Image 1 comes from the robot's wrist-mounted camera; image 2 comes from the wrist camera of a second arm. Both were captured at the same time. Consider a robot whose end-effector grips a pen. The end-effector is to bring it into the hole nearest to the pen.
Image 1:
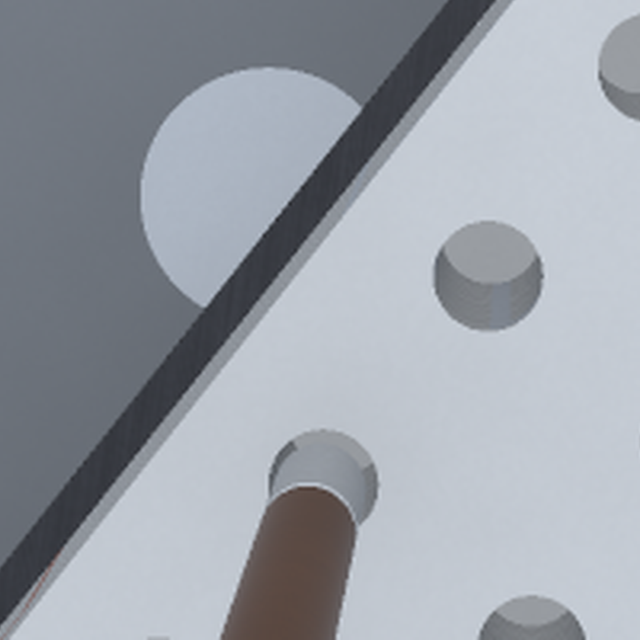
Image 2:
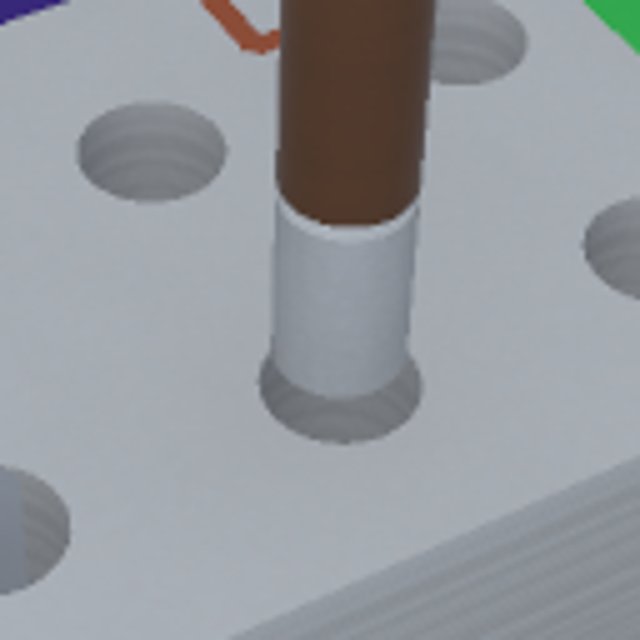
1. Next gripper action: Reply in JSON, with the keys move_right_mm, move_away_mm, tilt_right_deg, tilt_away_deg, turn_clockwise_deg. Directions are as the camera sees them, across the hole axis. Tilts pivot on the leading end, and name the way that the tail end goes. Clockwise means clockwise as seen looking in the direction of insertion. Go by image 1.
{"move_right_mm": 0.2, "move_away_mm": 0.6, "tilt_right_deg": 0, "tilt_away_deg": 0, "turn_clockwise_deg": 0}
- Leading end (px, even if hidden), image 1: (321, 485)
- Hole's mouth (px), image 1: (323, 484)
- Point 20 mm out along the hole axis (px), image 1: (303, 554)
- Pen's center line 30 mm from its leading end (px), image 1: (290, 595)
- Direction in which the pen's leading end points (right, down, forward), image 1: [0.01, 0.02, 1.00]
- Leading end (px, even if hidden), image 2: (338, 359)
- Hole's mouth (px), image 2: (340, 382)
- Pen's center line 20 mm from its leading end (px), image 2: (352, 101)
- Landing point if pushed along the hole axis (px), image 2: (336, 390)
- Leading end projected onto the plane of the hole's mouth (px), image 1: (323, 477)
